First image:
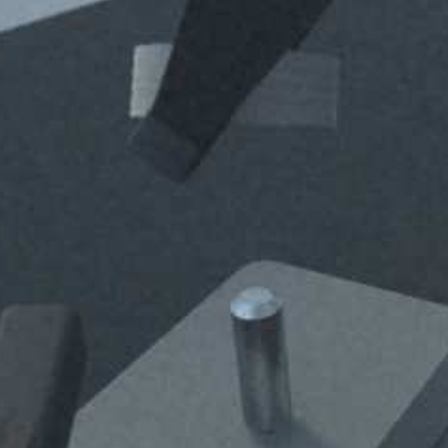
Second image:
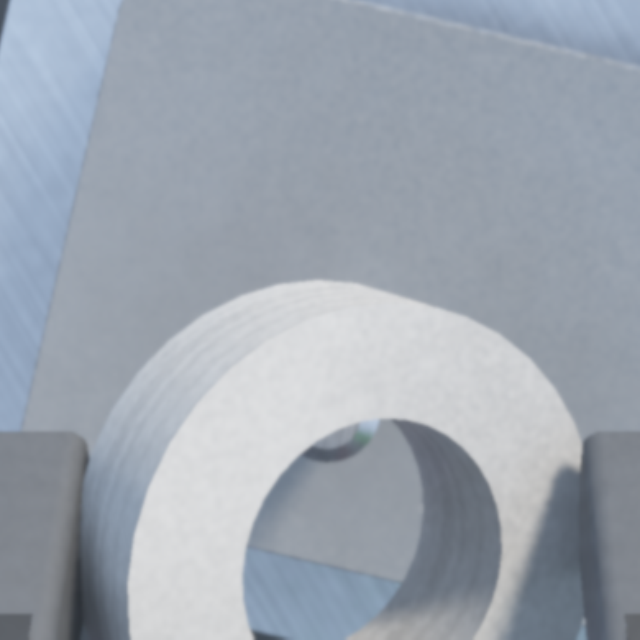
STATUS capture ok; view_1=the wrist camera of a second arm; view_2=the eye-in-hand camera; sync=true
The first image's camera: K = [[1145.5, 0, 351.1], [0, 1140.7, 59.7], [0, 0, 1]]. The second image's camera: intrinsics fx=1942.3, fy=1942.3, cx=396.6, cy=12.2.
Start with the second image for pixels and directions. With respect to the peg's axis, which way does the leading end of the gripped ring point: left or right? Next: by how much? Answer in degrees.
Left, 26°

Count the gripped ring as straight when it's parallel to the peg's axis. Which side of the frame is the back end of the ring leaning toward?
Right

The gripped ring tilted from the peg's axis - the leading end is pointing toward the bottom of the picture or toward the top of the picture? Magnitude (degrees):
Down, 1°
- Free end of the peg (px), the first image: (255, 296)
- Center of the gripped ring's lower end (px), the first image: (233, 123)
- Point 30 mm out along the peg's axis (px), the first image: (240, 154)
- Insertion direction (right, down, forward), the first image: [0.06, 0.93, 0.37]
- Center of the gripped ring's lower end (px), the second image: (304, 520)
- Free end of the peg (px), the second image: (327, 414)
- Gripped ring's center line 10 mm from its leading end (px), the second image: (361, 554)
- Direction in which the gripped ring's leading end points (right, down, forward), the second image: [-0.45, 0.00, 0.90]
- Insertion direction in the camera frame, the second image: [0.00, -0.02, 1.00]
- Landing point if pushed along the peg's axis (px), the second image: (323, 409)
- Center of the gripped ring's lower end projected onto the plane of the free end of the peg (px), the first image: (252, 297)

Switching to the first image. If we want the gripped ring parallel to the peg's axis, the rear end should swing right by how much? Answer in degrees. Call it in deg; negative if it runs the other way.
-9

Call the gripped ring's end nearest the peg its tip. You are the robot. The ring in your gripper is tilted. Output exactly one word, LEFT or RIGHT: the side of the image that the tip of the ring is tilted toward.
LEFT
